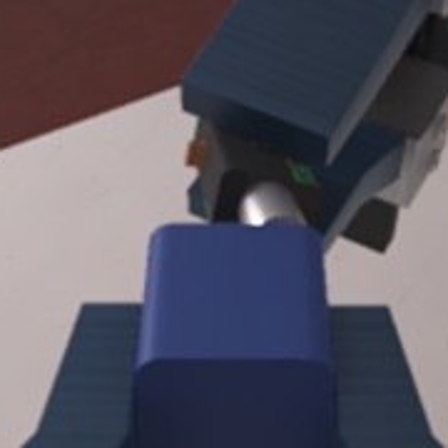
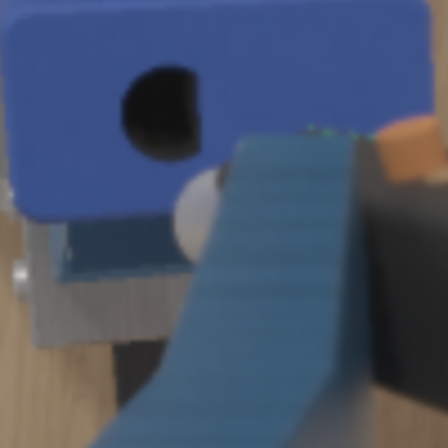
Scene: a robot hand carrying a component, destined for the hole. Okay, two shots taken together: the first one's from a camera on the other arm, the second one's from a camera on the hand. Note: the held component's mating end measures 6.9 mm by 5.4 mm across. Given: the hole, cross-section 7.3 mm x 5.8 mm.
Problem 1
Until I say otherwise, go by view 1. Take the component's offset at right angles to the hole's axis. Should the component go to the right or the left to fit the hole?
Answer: It should go to the left.
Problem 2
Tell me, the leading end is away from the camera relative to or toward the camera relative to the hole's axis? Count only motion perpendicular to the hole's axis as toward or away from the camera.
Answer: away
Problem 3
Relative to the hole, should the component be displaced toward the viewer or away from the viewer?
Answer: Toward the viewer
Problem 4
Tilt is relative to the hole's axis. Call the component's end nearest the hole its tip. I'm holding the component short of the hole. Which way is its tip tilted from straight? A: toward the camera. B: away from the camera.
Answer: A
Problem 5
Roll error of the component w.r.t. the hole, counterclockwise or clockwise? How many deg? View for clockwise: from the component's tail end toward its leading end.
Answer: counterclockwise, 13.4 degrees
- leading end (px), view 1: x=280, y=244
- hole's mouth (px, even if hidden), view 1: x=238, y=316
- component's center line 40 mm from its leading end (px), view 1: x=241, y=147
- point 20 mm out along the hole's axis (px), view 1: x=239, y=198
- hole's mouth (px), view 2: x=170, y=114
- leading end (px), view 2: x=221, y=219
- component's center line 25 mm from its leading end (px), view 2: x=397, y=265
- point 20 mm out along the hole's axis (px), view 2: x=196, y=173
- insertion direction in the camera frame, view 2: [-0.26, -0.25, 0.93]
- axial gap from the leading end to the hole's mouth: 14.2 mm
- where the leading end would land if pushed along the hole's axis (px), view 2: x=200, y=173
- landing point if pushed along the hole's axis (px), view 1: x=284, y=331
